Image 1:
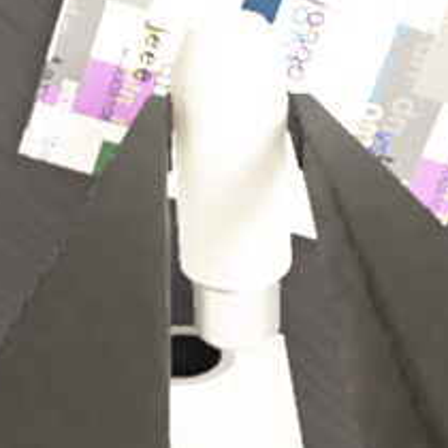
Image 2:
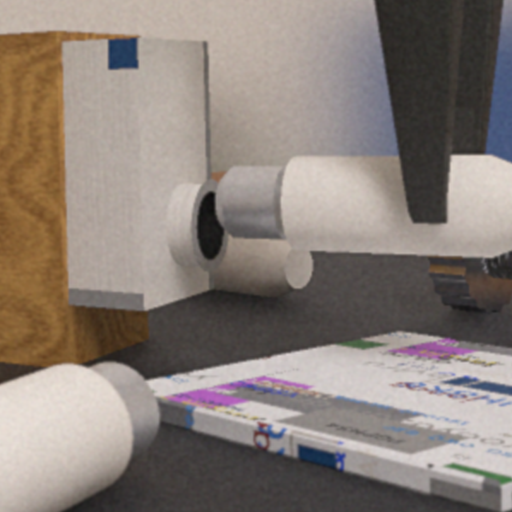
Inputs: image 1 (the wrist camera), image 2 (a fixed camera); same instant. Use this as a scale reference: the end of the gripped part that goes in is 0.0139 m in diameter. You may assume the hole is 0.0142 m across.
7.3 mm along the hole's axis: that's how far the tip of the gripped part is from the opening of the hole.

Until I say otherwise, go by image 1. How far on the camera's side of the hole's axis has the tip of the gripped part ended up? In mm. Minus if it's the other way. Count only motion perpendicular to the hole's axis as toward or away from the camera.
6
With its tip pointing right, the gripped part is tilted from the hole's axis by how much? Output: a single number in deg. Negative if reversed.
1
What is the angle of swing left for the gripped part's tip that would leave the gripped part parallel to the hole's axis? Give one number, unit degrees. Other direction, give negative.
1
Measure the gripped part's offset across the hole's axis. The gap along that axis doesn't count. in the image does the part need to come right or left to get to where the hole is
left
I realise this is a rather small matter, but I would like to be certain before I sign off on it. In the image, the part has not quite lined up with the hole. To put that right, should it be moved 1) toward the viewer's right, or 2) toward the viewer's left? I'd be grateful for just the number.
2
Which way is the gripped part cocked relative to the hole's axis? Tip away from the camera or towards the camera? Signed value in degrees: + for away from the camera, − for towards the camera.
1
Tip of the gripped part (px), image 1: (238, 335)
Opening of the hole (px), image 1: (181, 355)
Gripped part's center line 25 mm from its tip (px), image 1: (232, 199)
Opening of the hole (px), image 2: (210, 225)
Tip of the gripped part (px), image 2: (225, 202)
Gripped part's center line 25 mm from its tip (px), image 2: (357, 204)
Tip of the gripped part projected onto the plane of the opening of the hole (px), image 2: (190, 201)
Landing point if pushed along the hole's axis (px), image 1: (238, 373)
